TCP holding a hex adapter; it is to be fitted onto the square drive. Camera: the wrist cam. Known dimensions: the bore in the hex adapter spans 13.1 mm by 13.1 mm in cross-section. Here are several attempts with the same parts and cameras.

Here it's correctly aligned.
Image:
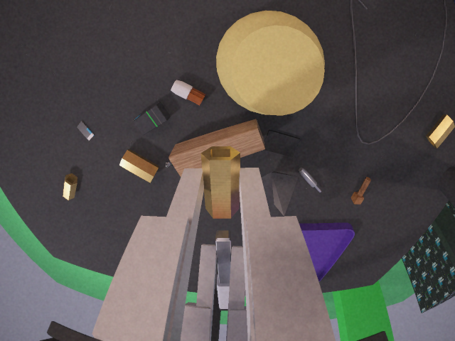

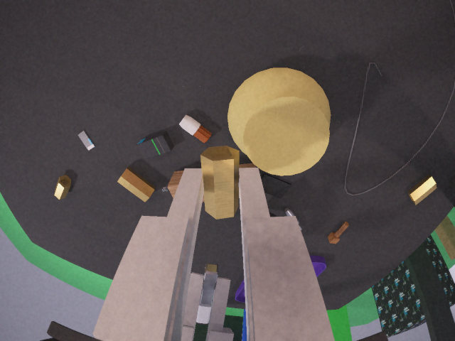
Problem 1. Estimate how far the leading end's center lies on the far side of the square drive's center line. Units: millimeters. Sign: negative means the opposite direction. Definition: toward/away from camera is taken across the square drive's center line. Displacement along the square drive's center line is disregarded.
5.1
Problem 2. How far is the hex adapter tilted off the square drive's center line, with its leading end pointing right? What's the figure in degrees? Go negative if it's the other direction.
10
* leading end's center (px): (222, 208)
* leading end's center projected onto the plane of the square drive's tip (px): (212, 263)
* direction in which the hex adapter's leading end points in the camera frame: [0.01, 0.88, 0.48]

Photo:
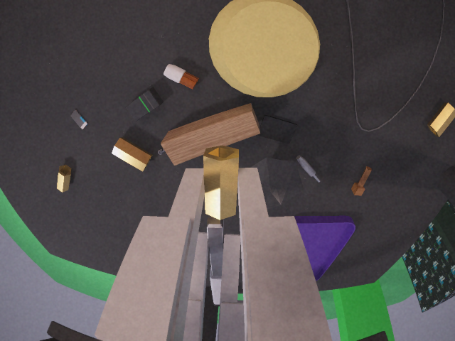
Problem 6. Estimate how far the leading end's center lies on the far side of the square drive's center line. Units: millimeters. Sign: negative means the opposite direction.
0.6
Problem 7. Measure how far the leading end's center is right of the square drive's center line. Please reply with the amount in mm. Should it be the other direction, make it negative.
5.1
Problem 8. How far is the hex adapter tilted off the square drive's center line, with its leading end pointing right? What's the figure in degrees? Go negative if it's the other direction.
-2
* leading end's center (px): (221, 209)
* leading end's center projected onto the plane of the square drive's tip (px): (221, 219)
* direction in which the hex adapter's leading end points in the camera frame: [-0.02, 0.88, 0.47]
